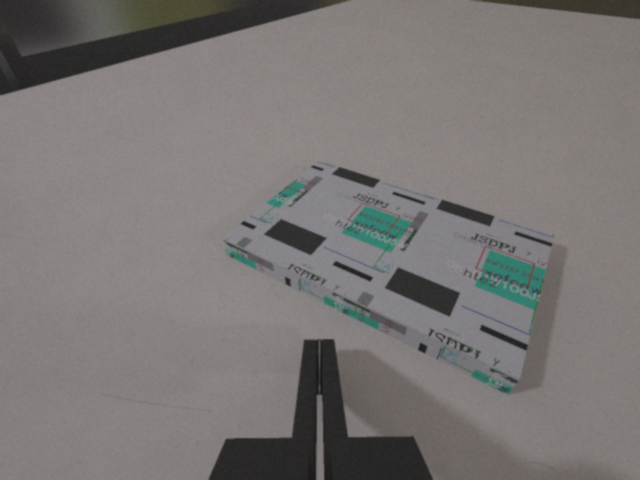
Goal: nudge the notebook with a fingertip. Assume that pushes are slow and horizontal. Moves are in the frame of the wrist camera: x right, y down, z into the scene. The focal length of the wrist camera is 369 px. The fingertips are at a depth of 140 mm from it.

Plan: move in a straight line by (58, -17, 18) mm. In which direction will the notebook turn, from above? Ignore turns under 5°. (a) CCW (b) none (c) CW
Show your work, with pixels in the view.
The push goes from (319, 357) to (453, 305).
In the view, it goes mostly right.
The center of mass is at (387, 245).
The push's line passes below the center of mass.
Pushing right, below the center of mass, turns it counterclockwise.
Answer: a

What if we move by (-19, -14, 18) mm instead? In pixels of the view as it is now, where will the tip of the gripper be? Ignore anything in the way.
(274, 312)

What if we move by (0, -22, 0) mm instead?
(319, 298)

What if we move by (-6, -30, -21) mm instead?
(301, 285)
